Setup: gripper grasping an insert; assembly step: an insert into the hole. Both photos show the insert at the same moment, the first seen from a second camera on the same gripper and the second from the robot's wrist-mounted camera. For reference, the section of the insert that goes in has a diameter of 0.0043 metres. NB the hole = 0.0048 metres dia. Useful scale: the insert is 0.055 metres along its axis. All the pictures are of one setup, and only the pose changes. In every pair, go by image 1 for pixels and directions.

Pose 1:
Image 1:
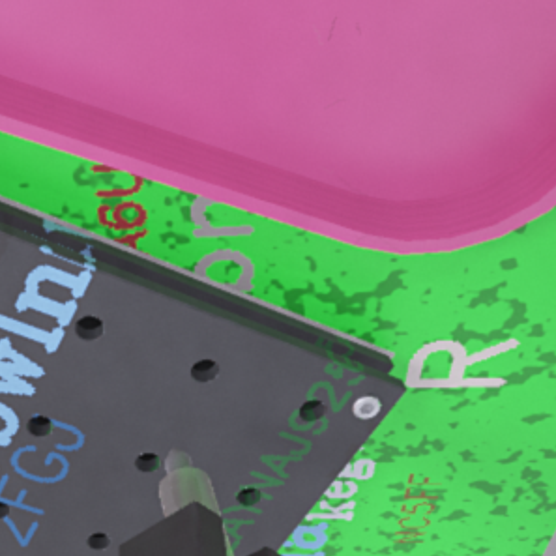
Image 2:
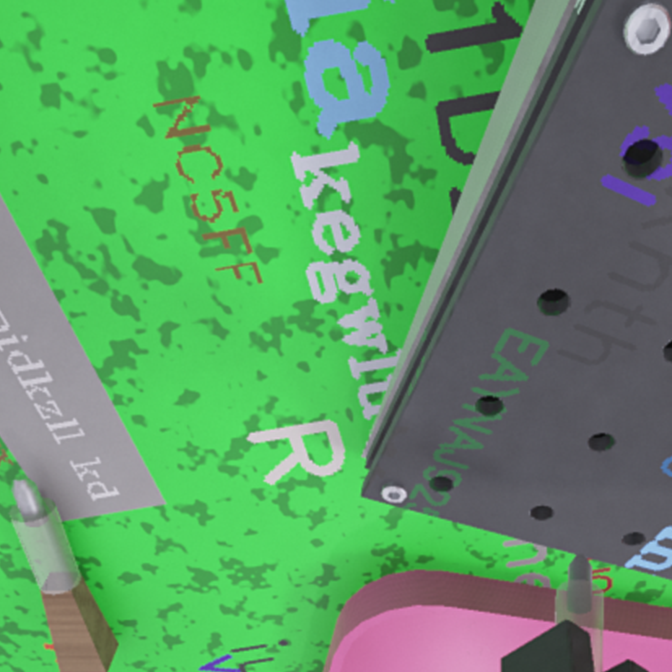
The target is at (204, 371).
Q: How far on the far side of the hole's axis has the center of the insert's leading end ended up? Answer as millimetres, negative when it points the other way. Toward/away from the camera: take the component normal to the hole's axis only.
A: 4.8

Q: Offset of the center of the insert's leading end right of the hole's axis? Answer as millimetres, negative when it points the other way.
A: -7.2

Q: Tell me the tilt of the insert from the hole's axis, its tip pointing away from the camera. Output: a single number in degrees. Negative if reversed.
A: -3
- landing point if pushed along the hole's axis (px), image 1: (168, 399)
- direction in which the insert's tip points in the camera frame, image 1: [-0.10, -0.59, 0.80]

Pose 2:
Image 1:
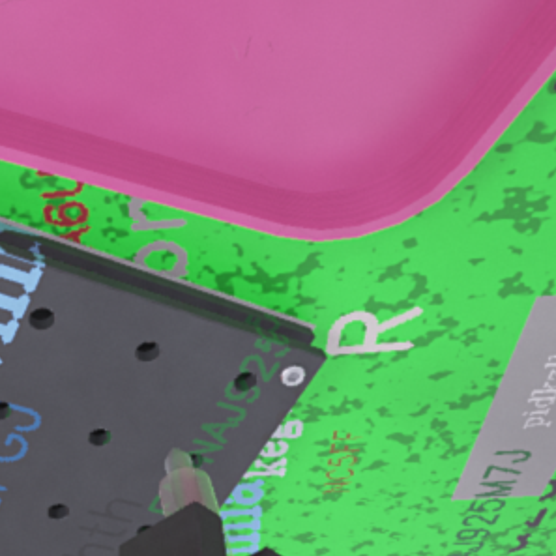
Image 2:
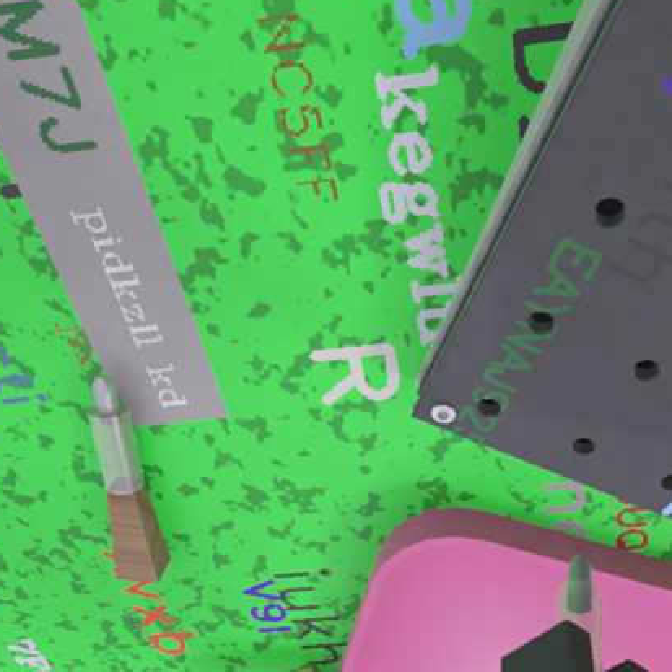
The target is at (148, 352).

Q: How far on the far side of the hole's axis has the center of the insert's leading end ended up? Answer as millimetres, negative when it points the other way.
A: 0.0

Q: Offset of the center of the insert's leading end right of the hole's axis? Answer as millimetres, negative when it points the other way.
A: 0.0

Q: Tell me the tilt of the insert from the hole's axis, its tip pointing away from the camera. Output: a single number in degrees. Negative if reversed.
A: 0
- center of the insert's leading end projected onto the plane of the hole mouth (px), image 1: (148, 352)
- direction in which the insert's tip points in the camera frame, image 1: [-0.10, -0.59, 0.80]

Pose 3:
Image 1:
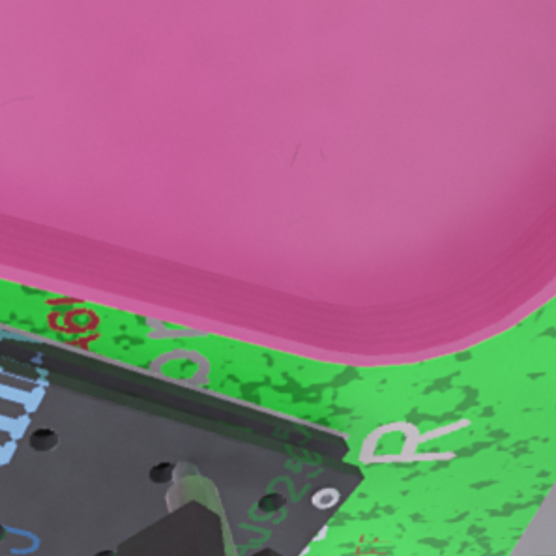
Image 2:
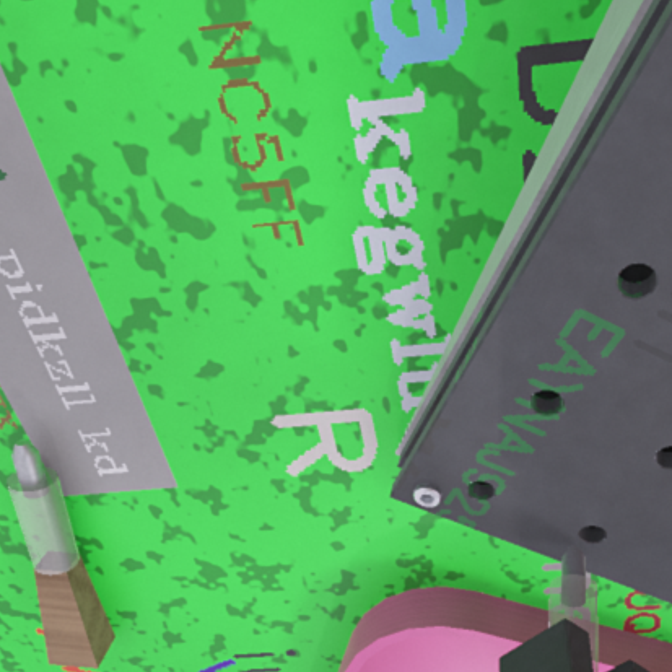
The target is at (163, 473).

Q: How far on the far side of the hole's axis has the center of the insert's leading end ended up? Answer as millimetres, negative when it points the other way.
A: -2.1

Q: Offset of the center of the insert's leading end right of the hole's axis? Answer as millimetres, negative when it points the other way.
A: 3.5

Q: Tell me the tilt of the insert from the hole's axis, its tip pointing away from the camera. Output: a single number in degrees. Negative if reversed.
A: 5
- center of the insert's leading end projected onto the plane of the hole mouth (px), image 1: (181, 459)
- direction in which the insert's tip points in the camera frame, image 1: [-0.07, -0.52, 0.85]

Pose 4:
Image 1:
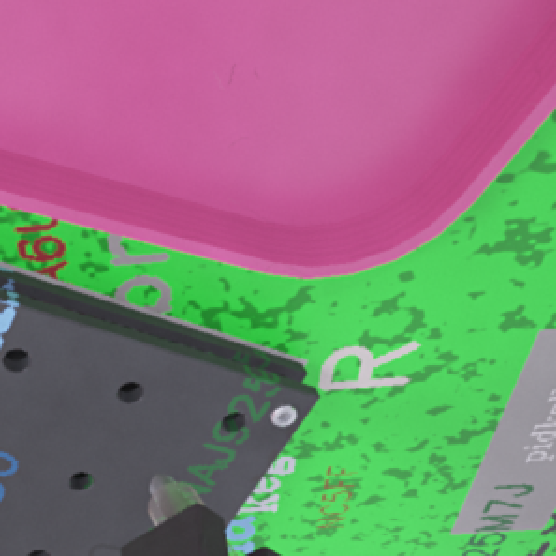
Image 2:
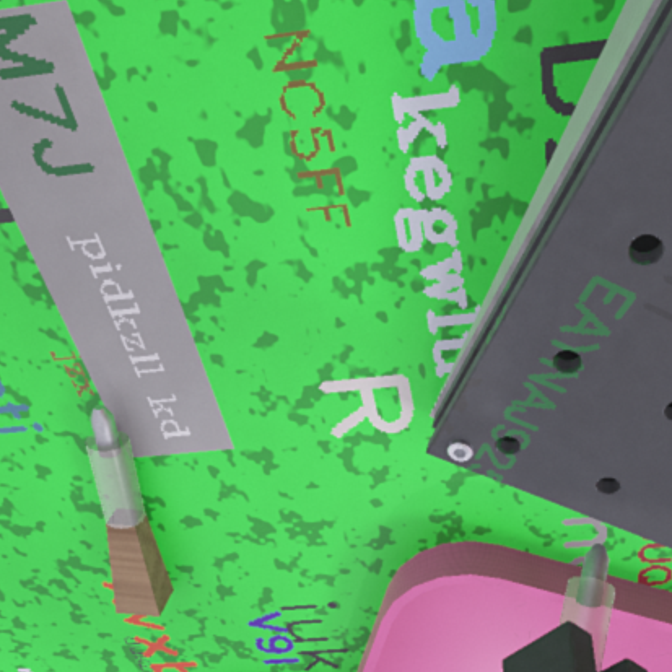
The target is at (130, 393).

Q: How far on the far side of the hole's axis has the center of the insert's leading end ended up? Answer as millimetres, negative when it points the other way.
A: 4.7

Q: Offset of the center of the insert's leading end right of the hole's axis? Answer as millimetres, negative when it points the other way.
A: 1.0

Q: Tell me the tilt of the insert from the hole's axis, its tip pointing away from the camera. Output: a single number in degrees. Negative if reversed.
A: 10
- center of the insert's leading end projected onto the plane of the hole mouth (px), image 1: (140, 411)
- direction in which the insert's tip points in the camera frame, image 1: [-0.23, -0.38, 0.89]
